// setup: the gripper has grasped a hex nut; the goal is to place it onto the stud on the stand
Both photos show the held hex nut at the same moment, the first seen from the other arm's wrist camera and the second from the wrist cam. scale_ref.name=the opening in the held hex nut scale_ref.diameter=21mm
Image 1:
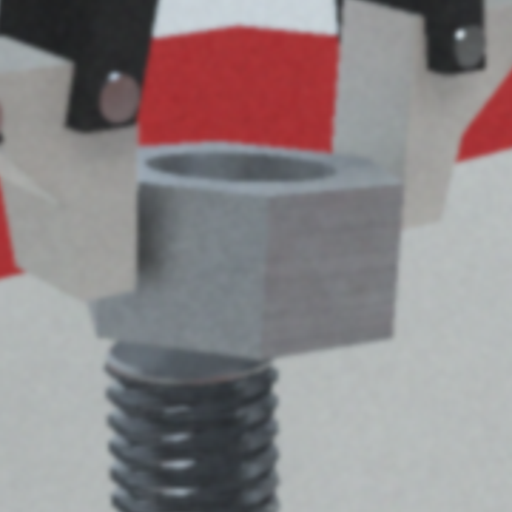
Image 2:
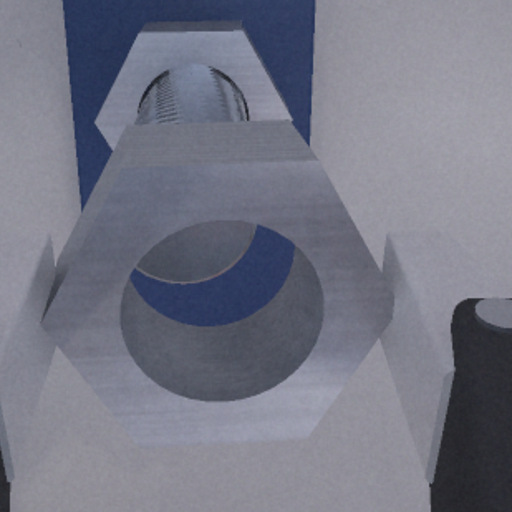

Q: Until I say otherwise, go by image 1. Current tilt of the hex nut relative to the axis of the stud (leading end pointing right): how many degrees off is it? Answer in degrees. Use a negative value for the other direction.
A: -4

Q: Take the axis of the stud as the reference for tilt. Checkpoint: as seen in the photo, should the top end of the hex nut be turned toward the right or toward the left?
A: left
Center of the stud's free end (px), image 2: (181, 216)
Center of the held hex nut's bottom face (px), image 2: (210, 251)
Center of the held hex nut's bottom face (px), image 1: (233, 318)
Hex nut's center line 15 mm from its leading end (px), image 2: (221, 307)
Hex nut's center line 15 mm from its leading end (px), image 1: (239, 184)
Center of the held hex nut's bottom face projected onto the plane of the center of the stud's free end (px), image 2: (210, 240)
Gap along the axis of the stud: 3 mm

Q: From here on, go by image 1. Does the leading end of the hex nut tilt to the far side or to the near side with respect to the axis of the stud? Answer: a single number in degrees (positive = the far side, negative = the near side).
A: -3

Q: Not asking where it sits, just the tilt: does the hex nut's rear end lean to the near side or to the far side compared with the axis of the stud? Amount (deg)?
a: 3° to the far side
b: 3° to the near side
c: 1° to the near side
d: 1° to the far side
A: a
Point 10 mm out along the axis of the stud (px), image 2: (177, 247)
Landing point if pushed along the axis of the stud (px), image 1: (234, 347)
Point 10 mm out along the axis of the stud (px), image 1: (188, 261)
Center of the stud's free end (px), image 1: (190, 347)

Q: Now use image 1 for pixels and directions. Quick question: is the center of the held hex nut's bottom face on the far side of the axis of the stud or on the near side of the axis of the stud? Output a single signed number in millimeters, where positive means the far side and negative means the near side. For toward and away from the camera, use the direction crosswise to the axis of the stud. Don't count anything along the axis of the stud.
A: 0

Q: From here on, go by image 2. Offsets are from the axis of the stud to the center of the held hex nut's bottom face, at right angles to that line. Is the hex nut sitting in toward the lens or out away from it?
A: out

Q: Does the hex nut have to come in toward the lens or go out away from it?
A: in
